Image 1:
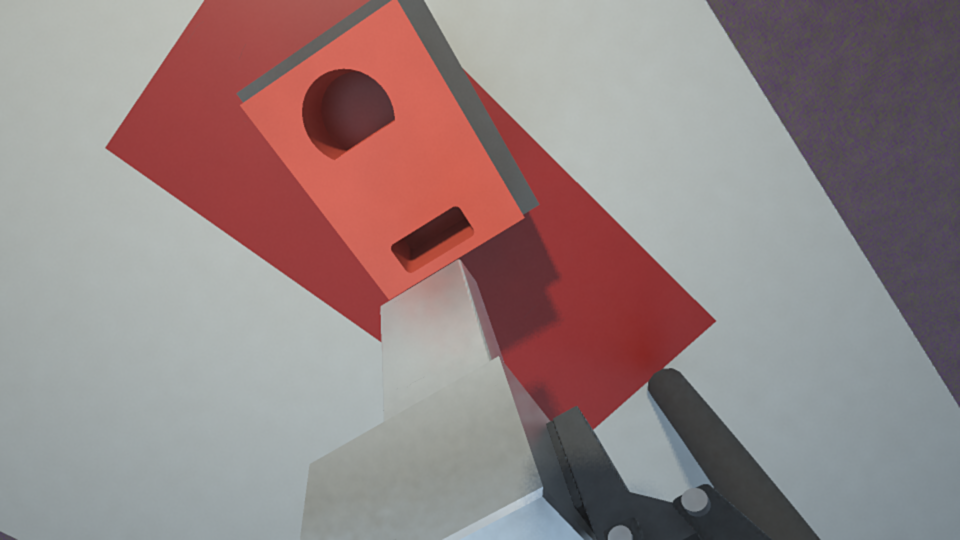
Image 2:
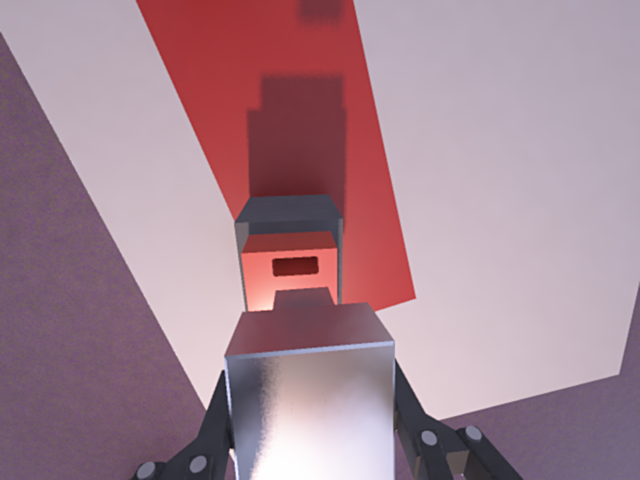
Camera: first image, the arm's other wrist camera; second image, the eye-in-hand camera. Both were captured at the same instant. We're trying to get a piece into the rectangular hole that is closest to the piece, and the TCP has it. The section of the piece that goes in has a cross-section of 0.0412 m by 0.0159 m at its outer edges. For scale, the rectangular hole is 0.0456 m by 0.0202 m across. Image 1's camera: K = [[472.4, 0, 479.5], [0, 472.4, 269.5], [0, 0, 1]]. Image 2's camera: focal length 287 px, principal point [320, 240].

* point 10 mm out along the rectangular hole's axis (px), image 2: [295, 271]
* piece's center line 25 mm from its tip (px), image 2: [303, 311]
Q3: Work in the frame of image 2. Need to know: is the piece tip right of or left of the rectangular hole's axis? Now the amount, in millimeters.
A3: 4.5 mm right
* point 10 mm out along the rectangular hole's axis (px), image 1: [432, 245]
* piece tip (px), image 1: [428, 295]
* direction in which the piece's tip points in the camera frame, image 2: [-0.10, -0.16, 0.98]
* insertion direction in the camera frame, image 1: [-0.09, -0.36, 0.93]
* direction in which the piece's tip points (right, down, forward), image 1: [-0.19, -0.51, 0.84]
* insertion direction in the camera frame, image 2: [-0.09, -0.36, 0.93]
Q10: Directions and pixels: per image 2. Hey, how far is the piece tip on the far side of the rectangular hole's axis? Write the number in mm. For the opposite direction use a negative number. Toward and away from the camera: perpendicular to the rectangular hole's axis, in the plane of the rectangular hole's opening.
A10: -3.7
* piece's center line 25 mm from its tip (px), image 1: [435, 330]
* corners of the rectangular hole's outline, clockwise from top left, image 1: [388, 246], [457, 203], [476, 233], [408, 274]
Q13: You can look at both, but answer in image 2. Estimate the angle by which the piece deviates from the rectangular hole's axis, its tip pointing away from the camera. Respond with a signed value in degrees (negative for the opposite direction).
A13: 11.7
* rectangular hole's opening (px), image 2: [295, 266]
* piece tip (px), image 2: [302, 298]
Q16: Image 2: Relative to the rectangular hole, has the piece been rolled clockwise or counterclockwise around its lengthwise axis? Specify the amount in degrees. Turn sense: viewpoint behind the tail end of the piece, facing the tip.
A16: 0.2° counterclockwise
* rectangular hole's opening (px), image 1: [432, 240]
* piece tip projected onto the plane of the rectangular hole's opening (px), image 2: [300, 262]
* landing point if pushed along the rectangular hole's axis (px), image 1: [429, 249]
